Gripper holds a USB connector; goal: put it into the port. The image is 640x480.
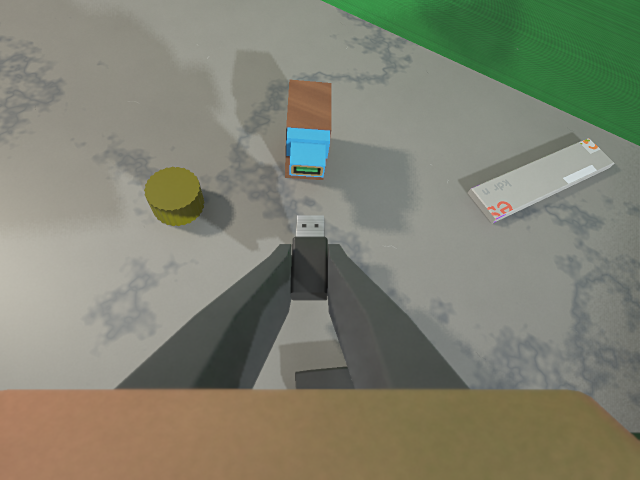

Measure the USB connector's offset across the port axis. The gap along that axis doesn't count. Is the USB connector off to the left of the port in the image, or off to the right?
It's off to the right.
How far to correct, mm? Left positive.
2.2 mm
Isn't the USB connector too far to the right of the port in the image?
Yes
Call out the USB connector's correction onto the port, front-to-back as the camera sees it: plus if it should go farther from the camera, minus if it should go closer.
-6.1 mm
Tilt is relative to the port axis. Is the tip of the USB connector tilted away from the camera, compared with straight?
Yes
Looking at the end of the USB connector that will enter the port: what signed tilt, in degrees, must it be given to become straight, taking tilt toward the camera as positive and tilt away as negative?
2°
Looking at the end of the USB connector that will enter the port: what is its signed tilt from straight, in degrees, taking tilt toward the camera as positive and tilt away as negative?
-2°
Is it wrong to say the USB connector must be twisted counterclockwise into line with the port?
Yes
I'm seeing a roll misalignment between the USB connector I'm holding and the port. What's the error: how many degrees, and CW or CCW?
5° CCW
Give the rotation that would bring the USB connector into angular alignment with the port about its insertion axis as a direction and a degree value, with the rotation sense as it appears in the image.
clockwise 5 deg
